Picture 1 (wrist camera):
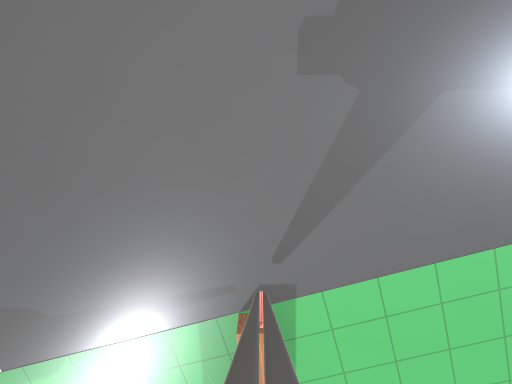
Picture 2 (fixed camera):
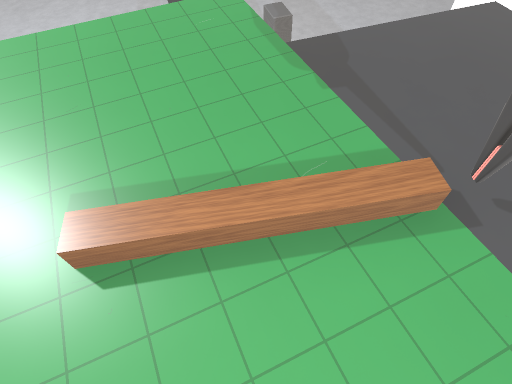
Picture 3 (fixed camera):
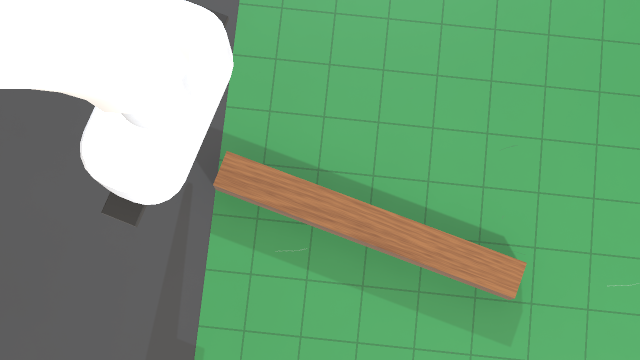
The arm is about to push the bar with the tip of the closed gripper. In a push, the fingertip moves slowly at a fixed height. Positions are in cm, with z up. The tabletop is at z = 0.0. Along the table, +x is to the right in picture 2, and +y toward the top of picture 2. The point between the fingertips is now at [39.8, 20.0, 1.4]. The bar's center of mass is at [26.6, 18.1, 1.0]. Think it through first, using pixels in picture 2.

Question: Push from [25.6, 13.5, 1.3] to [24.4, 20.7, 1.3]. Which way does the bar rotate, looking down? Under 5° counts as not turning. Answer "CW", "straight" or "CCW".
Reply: Center of mass: [260, 210]
Path: [240, 284] to [223, 173]
Looking along the push, its line passes 1.8 cm left of the center of mass.
Pushing on the left turns it clockwise.
Answer: CW
